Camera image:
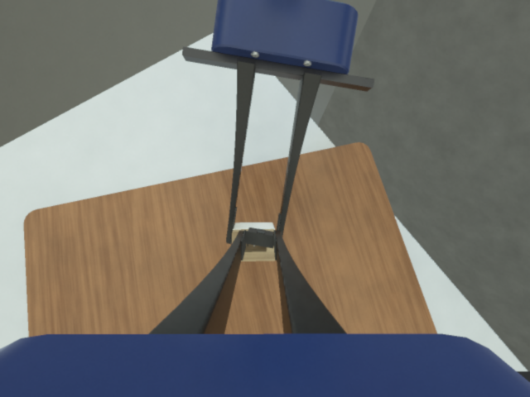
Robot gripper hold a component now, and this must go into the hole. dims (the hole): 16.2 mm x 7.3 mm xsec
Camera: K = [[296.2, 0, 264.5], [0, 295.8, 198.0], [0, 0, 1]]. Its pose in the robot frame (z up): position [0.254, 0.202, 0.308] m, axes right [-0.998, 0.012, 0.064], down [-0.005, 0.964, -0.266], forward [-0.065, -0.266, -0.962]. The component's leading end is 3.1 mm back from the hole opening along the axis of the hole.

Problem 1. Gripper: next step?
Swing the component's tail end 3° right and 3° toward the bottom of the picture, pivoting on its leading end. Turn it 11° counterclockwise, as seen from its tail end. Shift the component 4 mm left and 9 mm toward the bottom of the picture. Then guide it straight in.

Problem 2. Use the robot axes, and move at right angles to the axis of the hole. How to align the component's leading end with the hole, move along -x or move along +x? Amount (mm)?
4 mm +x

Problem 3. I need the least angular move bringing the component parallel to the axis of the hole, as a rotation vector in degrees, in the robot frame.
[-3, -3, 1]

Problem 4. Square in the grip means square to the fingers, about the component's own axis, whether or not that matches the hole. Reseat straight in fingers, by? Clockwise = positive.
-11°

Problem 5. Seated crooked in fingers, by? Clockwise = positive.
+11°

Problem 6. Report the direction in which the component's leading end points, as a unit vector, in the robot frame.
[-0.08, -0.33, -0.94]

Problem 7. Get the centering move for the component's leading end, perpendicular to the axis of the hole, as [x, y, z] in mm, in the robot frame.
[3.7, 8.1, -3.4]

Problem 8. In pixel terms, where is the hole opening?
[254, 246]

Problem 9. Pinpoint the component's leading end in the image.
[260, 234]

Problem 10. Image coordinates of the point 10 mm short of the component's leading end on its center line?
[259, 237]

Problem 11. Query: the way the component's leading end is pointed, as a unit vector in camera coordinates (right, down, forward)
[0.01, -0.07, 1.00]

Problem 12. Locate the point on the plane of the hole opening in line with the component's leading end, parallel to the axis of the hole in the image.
[260, 233]

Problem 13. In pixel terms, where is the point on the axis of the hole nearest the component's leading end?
[254, 247]

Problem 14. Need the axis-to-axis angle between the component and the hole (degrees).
4
